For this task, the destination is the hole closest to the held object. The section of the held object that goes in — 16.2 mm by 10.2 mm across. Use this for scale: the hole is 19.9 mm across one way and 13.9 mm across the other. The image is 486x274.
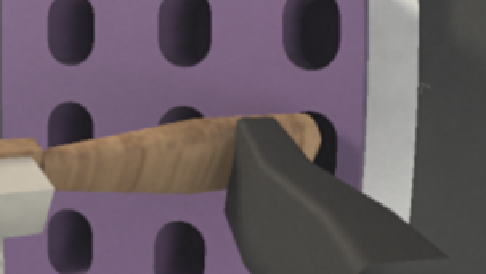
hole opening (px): (308, 152)
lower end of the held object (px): (307, 145)
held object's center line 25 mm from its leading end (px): (230, 153)
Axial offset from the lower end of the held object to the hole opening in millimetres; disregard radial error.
Hard to tell when looking along the axis: probably 0 to 12 mm. A side view would help.
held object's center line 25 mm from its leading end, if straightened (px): (293, 160)
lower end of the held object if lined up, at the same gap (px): (307, 154)
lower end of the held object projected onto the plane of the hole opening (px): (308, 144)
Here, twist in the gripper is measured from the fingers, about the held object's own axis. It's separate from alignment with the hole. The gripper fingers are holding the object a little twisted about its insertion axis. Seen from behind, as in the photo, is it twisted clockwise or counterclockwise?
Clockwise
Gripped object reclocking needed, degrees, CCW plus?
+27°
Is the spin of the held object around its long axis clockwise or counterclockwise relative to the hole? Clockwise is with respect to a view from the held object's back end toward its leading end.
clockwise
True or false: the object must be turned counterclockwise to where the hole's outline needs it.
True
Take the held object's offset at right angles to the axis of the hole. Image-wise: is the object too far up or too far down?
Too far up
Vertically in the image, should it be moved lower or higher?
Lower
